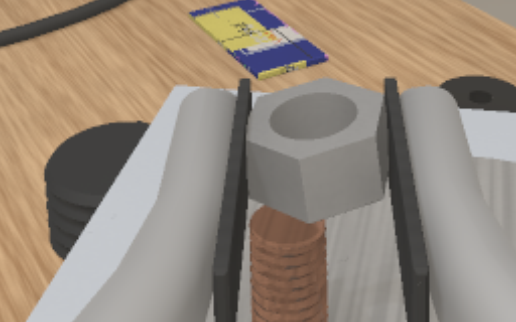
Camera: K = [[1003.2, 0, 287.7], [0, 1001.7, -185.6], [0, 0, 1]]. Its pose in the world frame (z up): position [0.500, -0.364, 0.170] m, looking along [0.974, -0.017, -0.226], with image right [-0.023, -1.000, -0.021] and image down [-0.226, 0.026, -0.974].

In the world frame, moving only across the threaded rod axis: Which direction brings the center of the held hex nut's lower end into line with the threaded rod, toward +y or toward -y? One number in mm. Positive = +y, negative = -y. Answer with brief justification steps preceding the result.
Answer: Move to the right ≈ -3.6 mm, along [-0.03, -1.00, 0.00]
Move away from the viewer ≈ 2.4 mm, along [1.00, -0.03, 0.00]
y: -3.6 × -1.0 + 2.4 × -0.03 = 3.5 mm
Answer: 3.5
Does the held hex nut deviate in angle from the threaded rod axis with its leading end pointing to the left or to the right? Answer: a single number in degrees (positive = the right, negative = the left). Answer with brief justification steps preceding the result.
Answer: Leading end at [322, 178]
10 mm back along its center line: [308, 85]
If it were straight, that would be at [321, 84]
The difference has a component of 12.3 px to the left
At about 10.54 px/mm, that's 12.3 / 10.54 = 1.2 mm
Its tail end leans asin(1.2 / 10) = 7° that way, so its leading end points to the right
Answer: 7
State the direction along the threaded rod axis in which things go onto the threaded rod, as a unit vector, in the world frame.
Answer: [0.00, 0.00, -1.00]
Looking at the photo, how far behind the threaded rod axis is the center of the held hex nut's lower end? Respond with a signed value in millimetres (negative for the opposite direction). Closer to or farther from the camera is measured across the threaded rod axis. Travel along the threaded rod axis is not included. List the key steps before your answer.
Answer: Leading end at [322, 178], threaded rod at [287, 220]
Gap along the axis ≈ 6.3 mm
Pushed straight on, it lands at [323, 235]
Its miss has a component of 14.9 px toward the viewer
Scale that way ≈ 6.29 px/mm
Offset = 14.9 / 6.29 = 2.4 mm
Answer: -2.4
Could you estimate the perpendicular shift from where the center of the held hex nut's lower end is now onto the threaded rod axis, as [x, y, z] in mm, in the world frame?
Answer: [2.5, 3.5, 0.0]
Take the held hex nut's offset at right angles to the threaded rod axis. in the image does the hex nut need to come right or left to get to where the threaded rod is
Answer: left
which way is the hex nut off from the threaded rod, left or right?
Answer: right
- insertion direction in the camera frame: [0.02, 0.97, 0.23]
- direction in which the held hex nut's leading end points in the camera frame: [0.14, 0.96, 0.22]
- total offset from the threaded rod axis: 4.3 mm
